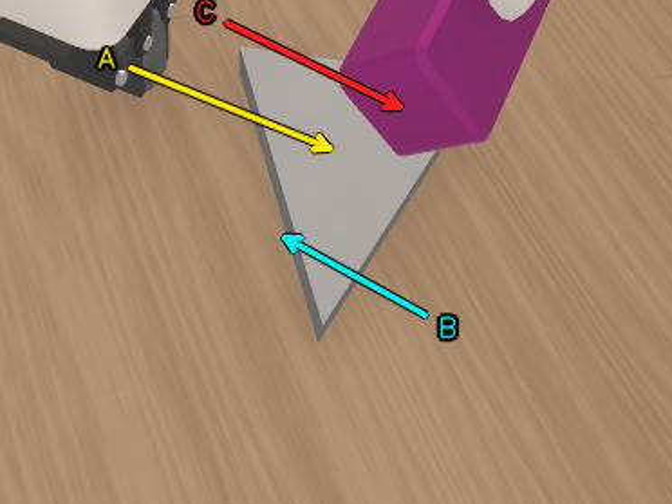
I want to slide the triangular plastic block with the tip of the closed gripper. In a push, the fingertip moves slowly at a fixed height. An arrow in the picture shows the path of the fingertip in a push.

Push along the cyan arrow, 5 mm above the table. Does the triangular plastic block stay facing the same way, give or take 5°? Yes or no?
No
